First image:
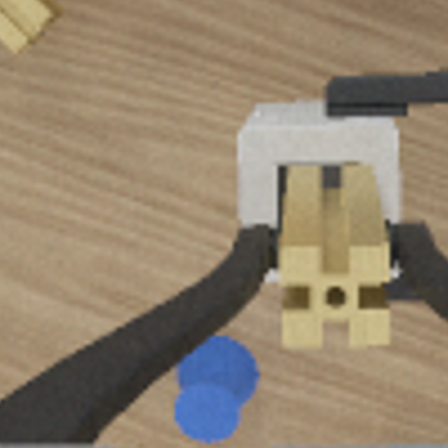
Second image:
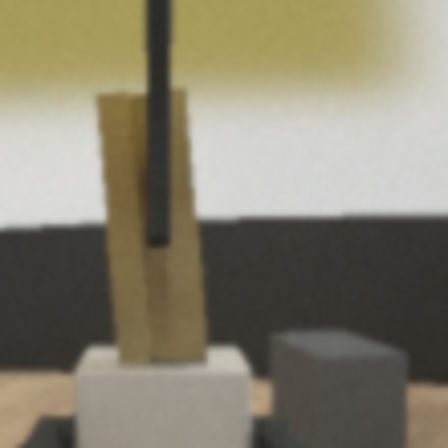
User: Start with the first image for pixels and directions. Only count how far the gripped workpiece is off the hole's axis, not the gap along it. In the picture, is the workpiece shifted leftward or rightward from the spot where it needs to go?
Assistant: It's shifted rightward.
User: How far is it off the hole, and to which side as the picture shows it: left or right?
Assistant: 2 mm to the right
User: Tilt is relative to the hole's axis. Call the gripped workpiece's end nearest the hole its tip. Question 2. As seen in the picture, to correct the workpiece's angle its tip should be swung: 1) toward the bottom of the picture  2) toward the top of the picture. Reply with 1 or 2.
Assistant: 1
